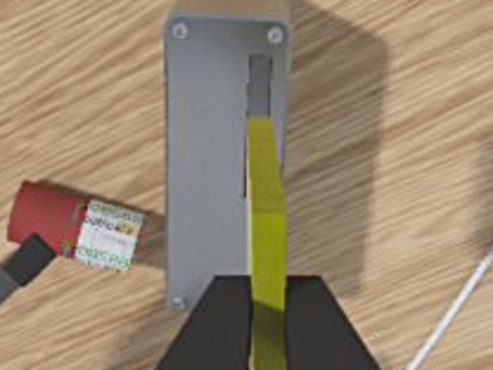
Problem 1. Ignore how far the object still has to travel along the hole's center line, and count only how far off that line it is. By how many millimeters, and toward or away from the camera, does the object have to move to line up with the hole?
1.5 mm away from the camera.
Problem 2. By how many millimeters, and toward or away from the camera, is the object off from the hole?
1.5 mm toward the camera.
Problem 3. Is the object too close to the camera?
Yes.
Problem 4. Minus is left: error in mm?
1.3 mm
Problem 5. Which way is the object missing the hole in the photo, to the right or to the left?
It's missing it to the right.
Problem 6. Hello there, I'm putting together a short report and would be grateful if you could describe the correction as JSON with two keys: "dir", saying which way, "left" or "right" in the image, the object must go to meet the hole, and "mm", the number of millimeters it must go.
{"dir": "left", "mm": 1.3}
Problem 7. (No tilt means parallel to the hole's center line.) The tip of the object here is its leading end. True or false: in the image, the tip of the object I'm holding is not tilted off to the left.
False
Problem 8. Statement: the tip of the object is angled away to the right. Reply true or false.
false
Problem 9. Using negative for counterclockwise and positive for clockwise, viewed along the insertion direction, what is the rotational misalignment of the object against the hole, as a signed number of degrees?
-3°
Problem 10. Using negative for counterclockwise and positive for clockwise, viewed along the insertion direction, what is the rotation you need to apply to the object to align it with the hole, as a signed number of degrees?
+3°
